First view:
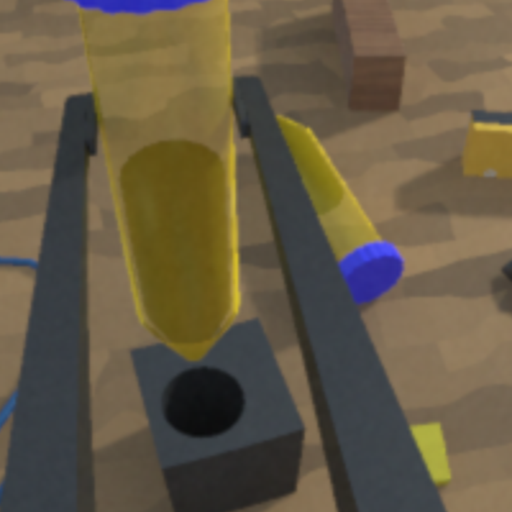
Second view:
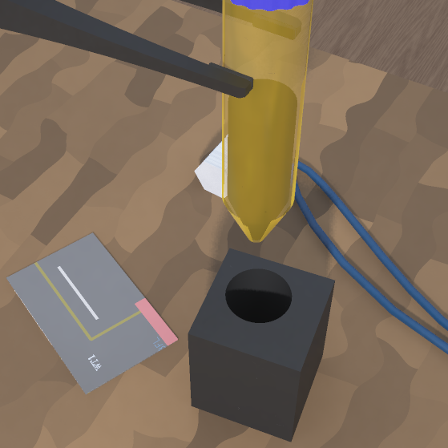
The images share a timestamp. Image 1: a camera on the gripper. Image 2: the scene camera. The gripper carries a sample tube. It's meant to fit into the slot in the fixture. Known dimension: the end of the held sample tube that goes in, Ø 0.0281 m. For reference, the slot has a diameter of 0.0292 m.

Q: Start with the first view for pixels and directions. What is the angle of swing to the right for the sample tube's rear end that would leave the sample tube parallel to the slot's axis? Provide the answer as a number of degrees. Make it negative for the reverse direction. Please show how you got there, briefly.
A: Tip at [193, 351]
50 mm back along its center line: [180, 242]
If it were straight, that would be at [180, 242]
The difference has a component of 0.0 px to the left
At about 4.05 px/mm, that's 0.0 / 4.05 = 0.0 mm
Its rear end leans asin(0.0 / 50) = 0° that way
Answer: 0
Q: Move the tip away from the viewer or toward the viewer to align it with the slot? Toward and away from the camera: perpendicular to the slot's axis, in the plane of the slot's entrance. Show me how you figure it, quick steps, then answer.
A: The first view: tip at [193, 351], slot at [202, 401]
The second view: tip at [256, 235], slot at [258, 295]
Let g be the gap along the axis, d the offset away from the first view's camera, and s the offset to the right in the first view
s ≈ -0.9 mm
In the first view it looks 15.5 mm out along the axis: 0.48 g + 0.88 d = 15.5
In the second view it looks 24.0 mm out along the axis: 0.58 g - 0.36 d - 0.73 s = 24.0
Solving: g = 38.2 mm, d = -3.2 mm
Answer: Away
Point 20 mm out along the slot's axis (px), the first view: [199, 372]
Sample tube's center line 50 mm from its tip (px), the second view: [260, 149]
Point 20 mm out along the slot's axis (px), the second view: [260, 267]
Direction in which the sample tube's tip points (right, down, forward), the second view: [0.03, 0.66, 0.75]
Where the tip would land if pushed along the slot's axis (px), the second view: [253, 290]
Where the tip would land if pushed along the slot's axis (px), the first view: [201, 409]
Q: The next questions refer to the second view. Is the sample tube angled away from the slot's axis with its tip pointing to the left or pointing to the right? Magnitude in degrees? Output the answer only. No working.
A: 0°
